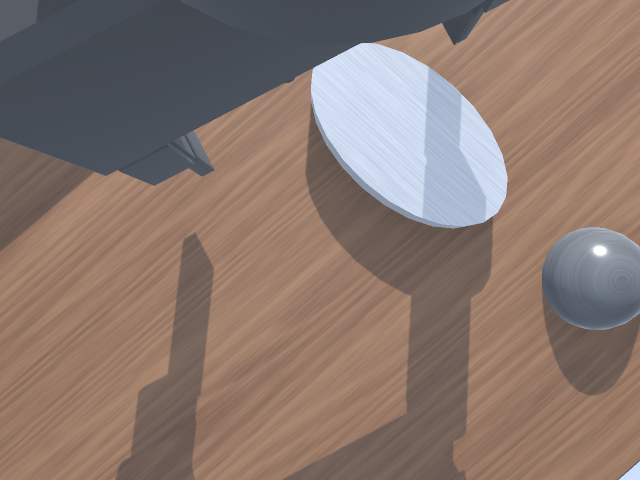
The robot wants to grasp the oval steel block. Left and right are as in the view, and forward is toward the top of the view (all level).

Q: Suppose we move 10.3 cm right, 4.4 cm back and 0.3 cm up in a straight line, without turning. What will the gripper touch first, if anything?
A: Nothing
